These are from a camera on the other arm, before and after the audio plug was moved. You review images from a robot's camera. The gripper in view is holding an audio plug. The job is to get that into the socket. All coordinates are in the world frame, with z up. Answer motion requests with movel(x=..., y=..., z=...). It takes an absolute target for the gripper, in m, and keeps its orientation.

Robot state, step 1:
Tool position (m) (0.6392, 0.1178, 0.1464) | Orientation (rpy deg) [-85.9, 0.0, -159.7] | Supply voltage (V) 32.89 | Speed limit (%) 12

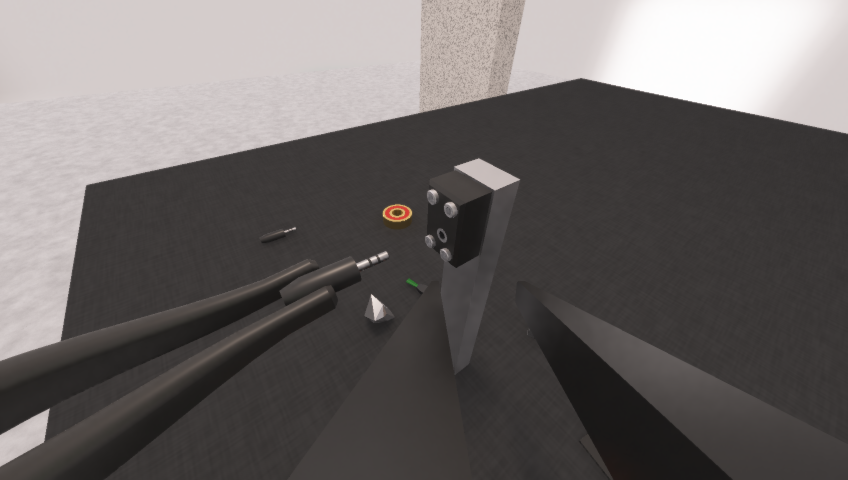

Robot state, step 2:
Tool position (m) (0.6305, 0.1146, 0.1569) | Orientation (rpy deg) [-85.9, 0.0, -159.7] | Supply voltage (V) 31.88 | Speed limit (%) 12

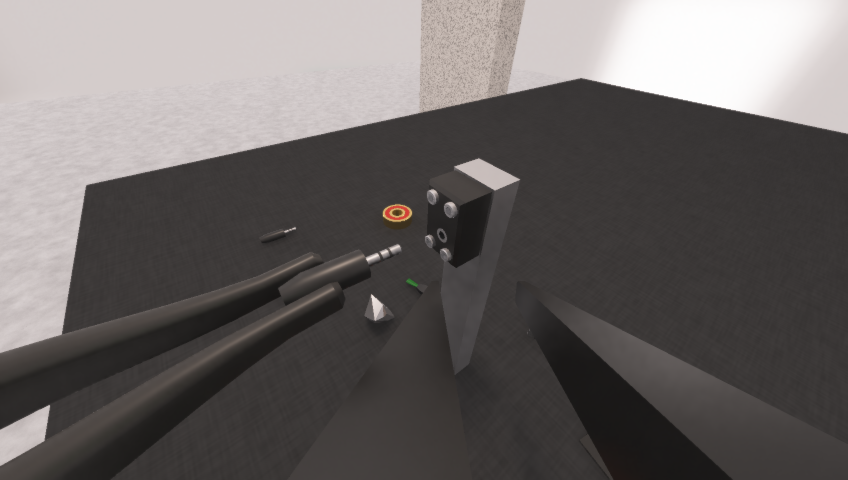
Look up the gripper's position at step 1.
(0.6392, 0.1178, 0.1464)
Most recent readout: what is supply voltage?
31.88 V
